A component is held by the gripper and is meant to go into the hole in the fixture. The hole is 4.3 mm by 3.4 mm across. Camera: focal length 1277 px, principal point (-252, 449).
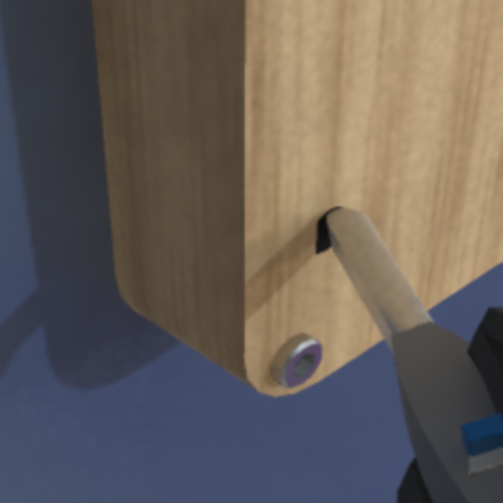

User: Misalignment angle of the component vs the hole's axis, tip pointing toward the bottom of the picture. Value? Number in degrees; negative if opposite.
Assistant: -22

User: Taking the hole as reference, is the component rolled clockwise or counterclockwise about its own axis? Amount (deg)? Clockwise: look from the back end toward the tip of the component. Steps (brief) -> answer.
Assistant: Across its tip, its midline runs from (325, 226) to (352, 216)
Matched to the hole, that would run from (325, 224) to (352, 218)
So it's rolled about 13° counterclockwise
So: 13 deg counterclockwise

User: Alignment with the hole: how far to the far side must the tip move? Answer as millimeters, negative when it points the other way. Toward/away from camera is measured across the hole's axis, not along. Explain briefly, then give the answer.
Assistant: Tip at (338, 221), hole at (327, 230)
Gap along the axis ≈ 0.7 mm
Pushed straight in, it lands at (332, 218)
Its miss has a component of 2.7 px to the near side
Scale that way ≈ 6.53 px/mm
Offset = 2.7 / 6.53 = 0.4 mm
So: +0.4

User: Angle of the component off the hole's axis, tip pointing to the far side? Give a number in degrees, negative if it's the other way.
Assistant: +16
